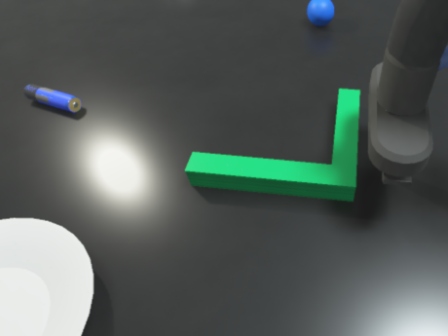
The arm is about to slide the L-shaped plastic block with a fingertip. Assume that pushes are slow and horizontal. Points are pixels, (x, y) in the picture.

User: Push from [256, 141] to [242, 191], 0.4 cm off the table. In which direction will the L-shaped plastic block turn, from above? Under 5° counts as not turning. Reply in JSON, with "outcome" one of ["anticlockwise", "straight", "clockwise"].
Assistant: {"outcome": "anticlockwise"}

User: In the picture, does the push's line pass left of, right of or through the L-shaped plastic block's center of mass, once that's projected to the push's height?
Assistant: Left of it

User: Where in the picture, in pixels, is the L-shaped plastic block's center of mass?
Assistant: [304, 156]

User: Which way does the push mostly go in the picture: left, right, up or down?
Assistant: down
